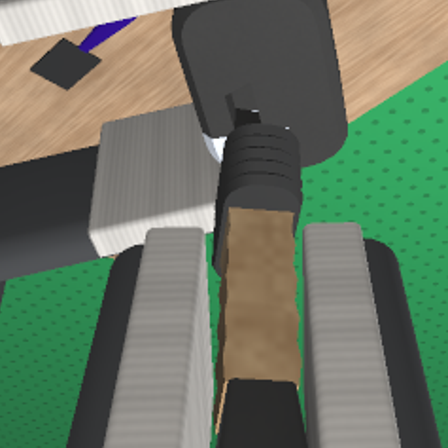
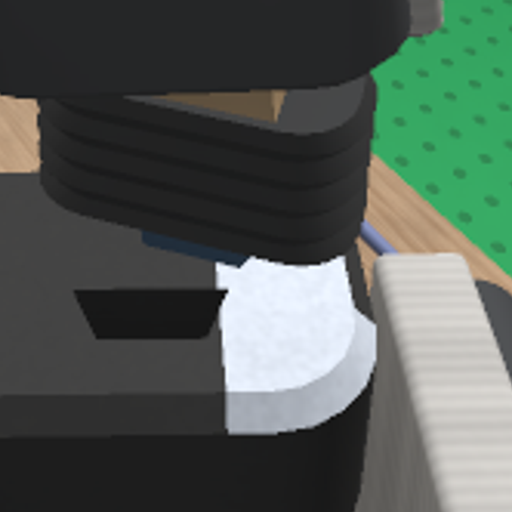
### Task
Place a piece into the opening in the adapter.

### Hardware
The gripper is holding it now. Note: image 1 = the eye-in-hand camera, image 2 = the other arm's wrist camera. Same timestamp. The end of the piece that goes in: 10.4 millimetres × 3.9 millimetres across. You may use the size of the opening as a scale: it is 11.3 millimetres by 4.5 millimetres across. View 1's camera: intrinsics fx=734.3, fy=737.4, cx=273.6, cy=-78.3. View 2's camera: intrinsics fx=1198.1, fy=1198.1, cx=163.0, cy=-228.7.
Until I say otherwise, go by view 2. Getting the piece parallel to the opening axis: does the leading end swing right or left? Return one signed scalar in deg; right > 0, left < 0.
0

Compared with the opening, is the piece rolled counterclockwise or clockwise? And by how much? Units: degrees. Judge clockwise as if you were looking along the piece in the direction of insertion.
19° clockwise

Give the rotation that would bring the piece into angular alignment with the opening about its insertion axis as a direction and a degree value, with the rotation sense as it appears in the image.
anticlockwise 19 deg

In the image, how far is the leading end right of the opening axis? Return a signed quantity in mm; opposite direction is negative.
3.2

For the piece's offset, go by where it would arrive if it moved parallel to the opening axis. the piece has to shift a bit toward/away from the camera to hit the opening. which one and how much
toward, 1.5 mm

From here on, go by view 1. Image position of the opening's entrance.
(243, 111)

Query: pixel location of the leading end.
(256, 153)

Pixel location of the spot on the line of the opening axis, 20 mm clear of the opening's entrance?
(241, 217)

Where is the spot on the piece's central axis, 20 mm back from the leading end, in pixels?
(256, 271)

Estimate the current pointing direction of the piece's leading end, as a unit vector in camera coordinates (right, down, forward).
[-0.02, -0.49, 0.87]

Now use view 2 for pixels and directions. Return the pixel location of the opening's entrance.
(151, 314)

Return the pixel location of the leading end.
(199, 236)

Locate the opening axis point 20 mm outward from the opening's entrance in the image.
(153, 86)

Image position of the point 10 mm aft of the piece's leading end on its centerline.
(202, 122)

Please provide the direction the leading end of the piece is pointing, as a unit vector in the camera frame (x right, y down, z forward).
[-0.01, 0.91, 0.42]

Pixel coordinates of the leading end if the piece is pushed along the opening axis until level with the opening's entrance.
(197, 298)

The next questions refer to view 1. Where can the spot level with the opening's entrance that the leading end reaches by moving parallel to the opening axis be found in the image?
(256, 125)
